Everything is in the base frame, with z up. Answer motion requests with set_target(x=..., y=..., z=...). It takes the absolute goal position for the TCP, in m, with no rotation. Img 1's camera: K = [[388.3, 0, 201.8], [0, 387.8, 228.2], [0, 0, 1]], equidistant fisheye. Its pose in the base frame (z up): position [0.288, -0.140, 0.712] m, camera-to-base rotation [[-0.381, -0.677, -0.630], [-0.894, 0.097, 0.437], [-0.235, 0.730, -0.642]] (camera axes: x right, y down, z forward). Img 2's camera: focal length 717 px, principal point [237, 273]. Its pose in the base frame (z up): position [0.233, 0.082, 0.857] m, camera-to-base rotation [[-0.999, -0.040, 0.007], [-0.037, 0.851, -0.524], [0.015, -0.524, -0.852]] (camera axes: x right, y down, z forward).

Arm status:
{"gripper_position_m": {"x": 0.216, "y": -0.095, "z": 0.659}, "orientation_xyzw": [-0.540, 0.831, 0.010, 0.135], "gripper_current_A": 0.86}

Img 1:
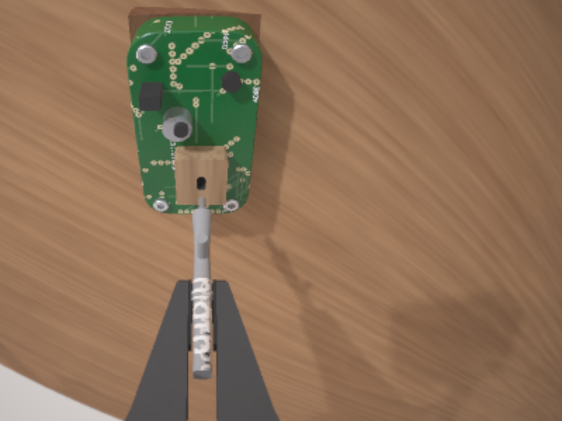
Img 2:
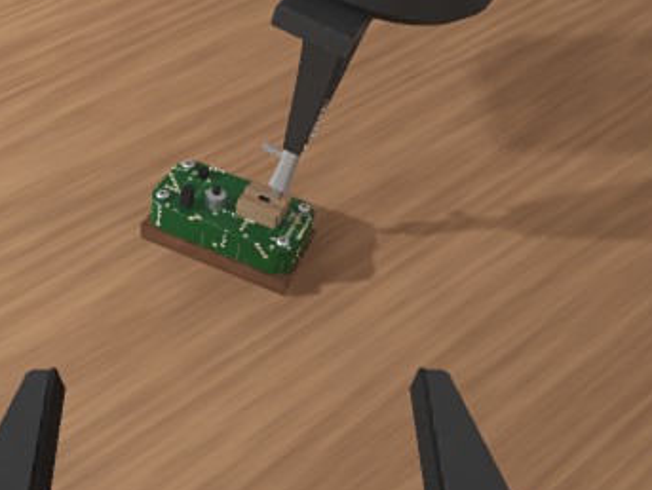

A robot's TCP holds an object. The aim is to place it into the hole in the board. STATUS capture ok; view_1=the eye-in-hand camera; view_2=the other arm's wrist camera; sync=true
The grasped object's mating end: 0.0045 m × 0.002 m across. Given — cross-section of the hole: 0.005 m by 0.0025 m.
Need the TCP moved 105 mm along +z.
set_target(x=0.216, y=-0.095, z=0.764)
